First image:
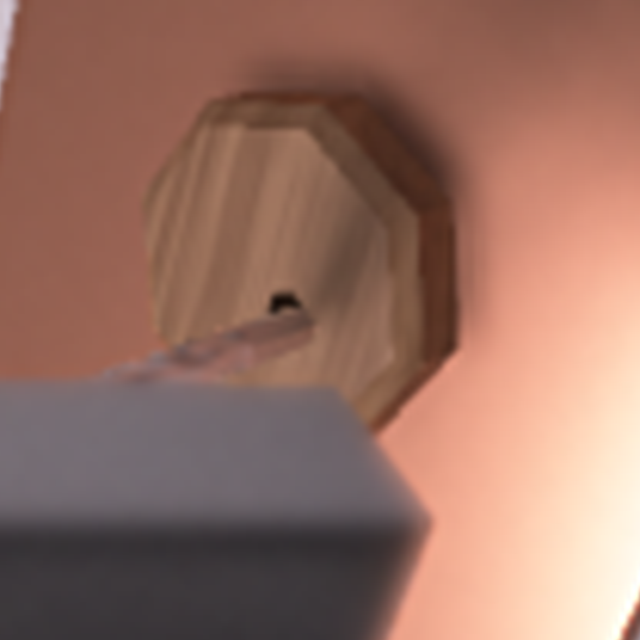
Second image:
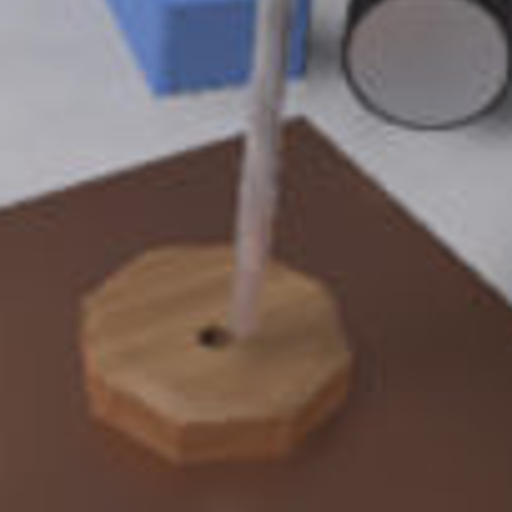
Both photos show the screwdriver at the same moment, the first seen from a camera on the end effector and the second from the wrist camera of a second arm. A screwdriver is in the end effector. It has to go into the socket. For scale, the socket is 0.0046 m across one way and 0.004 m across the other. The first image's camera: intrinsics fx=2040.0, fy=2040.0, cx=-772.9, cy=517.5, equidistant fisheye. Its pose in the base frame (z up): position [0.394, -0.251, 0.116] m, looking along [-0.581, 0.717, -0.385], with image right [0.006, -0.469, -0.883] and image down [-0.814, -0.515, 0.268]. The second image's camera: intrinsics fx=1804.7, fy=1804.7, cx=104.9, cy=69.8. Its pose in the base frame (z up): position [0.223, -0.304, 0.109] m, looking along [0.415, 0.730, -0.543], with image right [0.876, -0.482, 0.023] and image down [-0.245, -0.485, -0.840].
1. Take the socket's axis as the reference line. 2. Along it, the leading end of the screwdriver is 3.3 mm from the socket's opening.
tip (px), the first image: (300, 325)
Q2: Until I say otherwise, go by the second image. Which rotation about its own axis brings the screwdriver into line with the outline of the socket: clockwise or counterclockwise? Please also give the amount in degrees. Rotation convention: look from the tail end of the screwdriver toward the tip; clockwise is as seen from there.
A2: Hard to tell from this view: probably between 23° clockwise and 14° counterclockwise. I'd look again from closer, or from another side.
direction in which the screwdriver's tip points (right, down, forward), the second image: [-0.03, 0.84, 0.54]
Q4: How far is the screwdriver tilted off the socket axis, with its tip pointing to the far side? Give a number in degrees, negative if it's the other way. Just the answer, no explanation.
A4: 0
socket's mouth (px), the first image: (286, 314)
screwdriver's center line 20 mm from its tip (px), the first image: (162, 375)
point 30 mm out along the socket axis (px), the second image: (231, 128)
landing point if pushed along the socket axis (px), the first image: (321, 317)
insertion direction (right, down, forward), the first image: [0.88, -0.27, 0.38]
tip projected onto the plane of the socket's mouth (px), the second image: (242, 351)
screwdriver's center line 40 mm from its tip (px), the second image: (273, 35)
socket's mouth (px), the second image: (215, 337)
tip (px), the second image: (244, 329)
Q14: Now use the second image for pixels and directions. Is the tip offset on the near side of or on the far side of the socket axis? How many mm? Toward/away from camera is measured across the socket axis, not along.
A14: near side, 2.0 mm
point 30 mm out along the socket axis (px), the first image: (73, 393)
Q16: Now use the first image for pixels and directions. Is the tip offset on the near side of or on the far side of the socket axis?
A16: near side
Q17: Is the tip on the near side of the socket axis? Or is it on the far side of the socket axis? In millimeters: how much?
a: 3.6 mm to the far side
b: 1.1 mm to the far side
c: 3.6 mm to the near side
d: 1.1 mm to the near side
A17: c
